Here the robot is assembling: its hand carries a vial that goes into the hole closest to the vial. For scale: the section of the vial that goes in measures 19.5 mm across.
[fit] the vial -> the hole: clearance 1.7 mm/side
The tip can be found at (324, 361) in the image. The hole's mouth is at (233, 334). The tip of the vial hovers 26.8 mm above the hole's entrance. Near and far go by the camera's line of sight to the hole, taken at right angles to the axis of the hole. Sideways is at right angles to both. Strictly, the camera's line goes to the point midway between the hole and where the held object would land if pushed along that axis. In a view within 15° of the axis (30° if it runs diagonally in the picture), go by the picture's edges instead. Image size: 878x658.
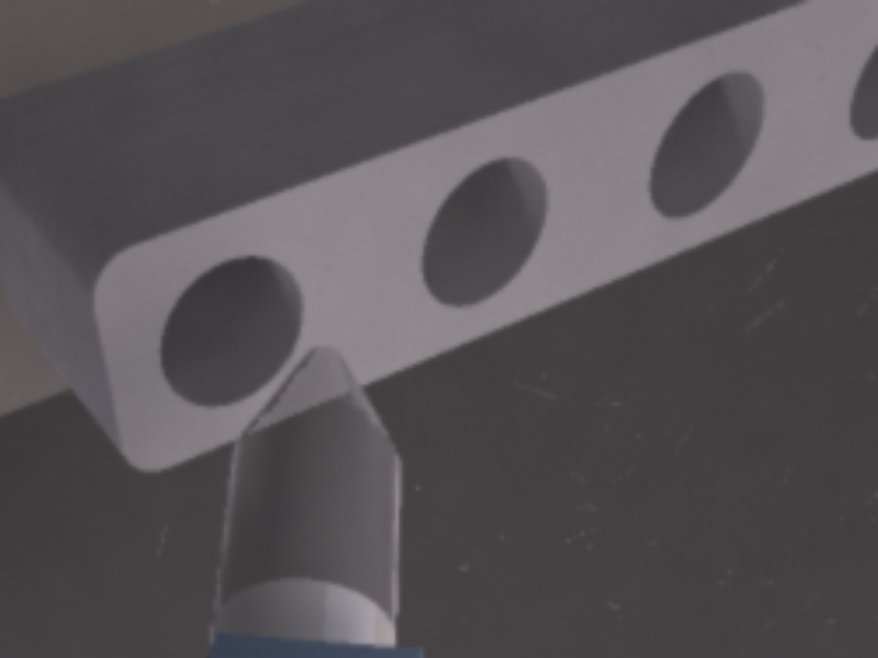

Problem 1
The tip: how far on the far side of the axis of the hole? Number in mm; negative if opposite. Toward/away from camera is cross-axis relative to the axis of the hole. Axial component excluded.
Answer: -12
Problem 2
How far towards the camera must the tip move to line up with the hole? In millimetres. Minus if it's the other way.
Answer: -12
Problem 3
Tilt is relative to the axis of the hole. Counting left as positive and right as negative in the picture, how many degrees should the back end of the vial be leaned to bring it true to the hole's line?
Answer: -31.0°
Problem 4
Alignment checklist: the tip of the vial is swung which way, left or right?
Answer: right
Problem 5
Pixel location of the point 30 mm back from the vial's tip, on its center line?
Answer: (310, 551)
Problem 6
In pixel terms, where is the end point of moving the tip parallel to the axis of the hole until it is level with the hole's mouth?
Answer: (218, 248)
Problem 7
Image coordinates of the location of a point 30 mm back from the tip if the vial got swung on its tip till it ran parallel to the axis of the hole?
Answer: (464, 510)
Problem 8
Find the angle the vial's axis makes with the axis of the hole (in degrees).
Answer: 34.7°
